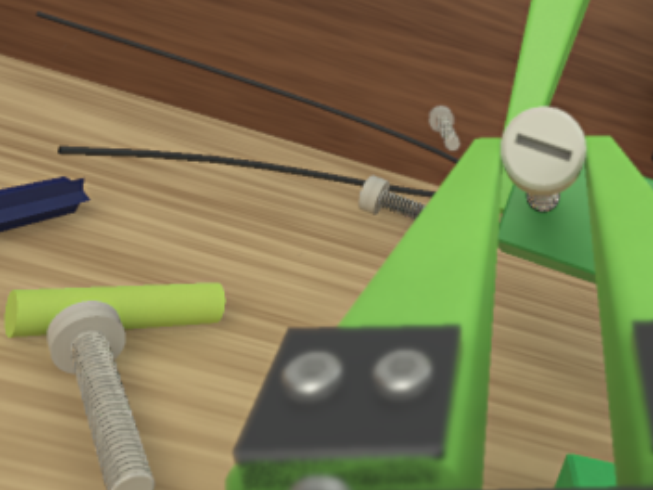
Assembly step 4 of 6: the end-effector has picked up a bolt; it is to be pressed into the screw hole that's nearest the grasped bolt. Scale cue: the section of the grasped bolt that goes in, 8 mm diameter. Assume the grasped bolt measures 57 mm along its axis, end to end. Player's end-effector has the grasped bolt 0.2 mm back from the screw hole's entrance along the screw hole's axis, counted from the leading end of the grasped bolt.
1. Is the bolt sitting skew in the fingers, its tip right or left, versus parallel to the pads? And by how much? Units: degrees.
0°
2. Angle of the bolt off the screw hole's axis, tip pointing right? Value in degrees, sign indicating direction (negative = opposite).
0
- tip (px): x=543, y=195
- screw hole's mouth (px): x=543, y=195
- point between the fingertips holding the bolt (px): x=543, y=146
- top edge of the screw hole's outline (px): x=543, y=178
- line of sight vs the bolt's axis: 8°
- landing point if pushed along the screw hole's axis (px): x=543, y=195
